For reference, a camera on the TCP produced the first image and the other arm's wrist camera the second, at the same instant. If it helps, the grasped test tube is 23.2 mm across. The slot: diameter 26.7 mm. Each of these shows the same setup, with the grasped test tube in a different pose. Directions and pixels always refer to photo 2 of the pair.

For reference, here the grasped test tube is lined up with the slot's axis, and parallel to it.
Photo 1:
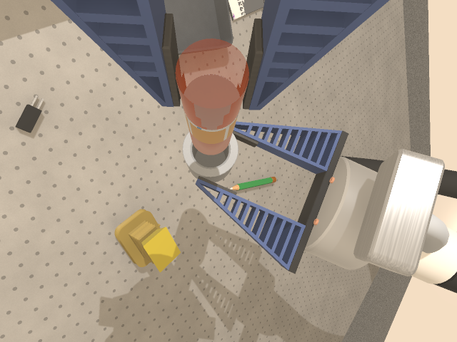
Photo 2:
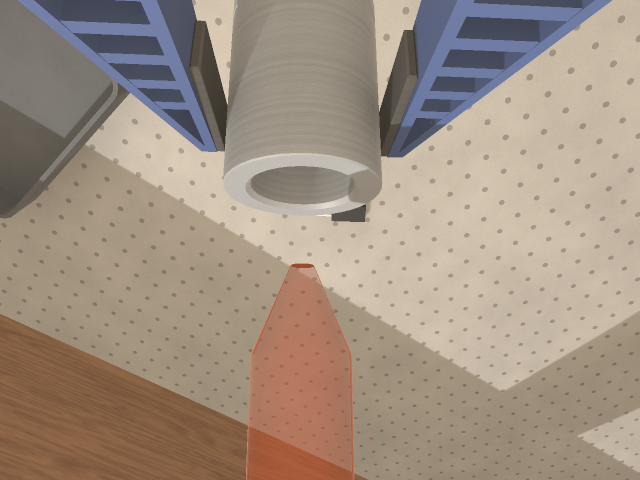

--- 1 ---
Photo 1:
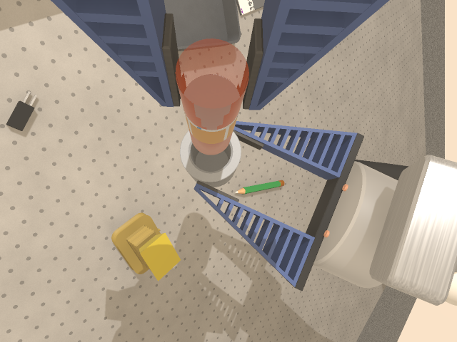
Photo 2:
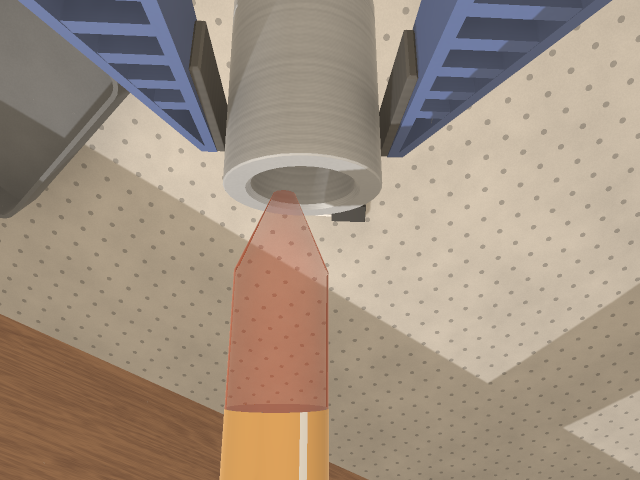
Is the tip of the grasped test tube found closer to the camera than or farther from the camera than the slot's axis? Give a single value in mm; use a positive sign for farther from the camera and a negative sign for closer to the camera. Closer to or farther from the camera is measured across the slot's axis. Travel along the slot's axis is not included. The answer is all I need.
+2
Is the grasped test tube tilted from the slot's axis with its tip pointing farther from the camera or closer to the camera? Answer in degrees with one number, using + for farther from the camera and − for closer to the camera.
+1
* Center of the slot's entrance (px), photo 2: (302, 190)
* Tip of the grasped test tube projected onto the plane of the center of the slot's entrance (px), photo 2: (284, 193)
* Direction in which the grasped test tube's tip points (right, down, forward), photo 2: [0.01, -0.96, 0.29]
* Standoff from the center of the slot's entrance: 0 mm
